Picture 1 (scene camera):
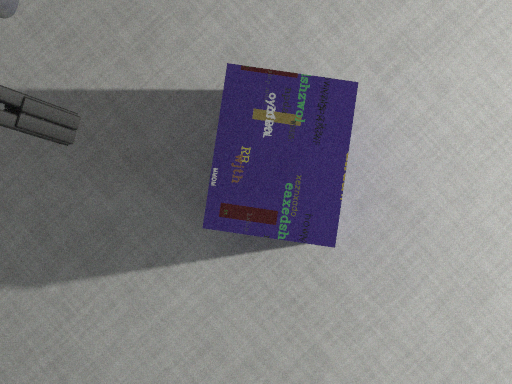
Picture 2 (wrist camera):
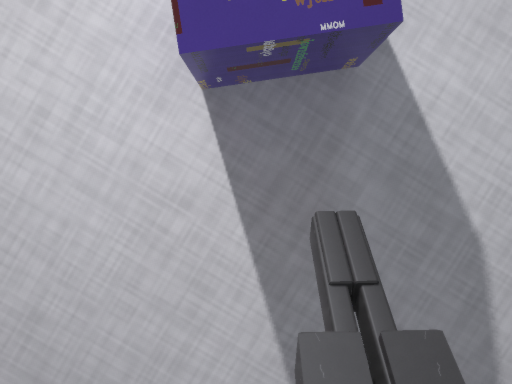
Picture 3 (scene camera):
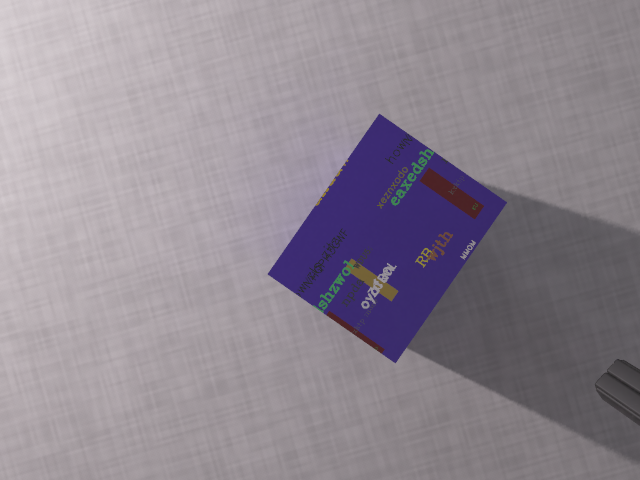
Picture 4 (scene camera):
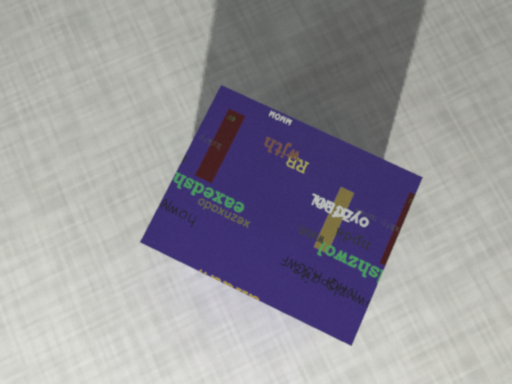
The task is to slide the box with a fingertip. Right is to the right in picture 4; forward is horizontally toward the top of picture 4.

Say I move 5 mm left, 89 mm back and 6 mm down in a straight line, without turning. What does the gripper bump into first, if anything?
Nothing
